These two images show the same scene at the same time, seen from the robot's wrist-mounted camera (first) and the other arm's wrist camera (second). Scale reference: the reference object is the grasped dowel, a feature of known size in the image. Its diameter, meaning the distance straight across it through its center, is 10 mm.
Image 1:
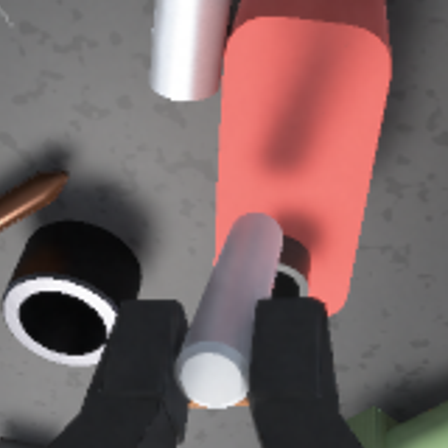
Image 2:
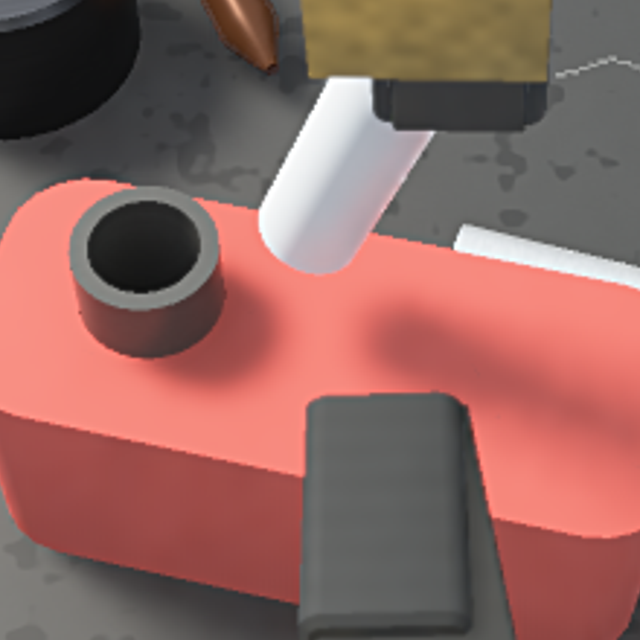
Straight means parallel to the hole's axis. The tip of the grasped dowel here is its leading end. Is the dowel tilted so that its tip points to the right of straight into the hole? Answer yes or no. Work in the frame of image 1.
yes

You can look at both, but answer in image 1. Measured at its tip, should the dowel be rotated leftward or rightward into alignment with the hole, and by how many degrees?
Leftward, 3°

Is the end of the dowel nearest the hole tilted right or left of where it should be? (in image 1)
right

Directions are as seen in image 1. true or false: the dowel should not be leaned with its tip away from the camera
true

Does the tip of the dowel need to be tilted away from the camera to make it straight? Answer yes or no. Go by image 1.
no

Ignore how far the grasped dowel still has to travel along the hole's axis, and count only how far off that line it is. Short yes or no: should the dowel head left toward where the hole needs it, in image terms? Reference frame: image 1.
No

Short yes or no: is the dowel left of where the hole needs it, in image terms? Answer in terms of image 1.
Yes

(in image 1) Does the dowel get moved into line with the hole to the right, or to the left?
right

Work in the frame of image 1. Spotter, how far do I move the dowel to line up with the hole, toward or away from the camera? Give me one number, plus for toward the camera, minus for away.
-14.7 mm
